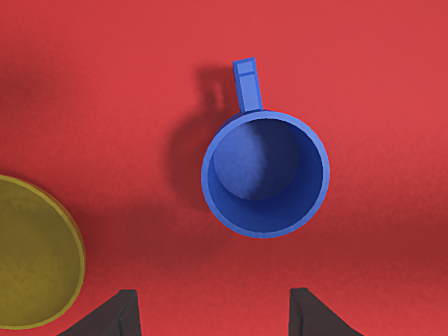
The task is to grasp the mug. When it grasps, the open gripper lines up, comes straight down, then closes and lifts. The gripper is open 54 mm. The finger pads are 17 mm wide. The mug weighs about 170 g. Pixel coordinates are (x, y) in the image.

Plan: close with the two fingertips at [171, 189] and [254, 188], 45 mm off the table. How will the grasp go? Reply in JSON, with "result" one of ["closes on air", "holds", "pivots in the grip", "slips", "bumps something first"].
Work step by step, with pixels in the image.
Way in: clear.
The fingers overlap it by 33 mm from their tips.
Width at the pads: 11 mm
Once gripped, the pads press on it about 5° from head-on.
Weight: about 170 g
Center of mass: [257, 156], 35 mm horizontally from the middle of where it's gripped
The pads can hold that.
Answer: {"result": "holds"}
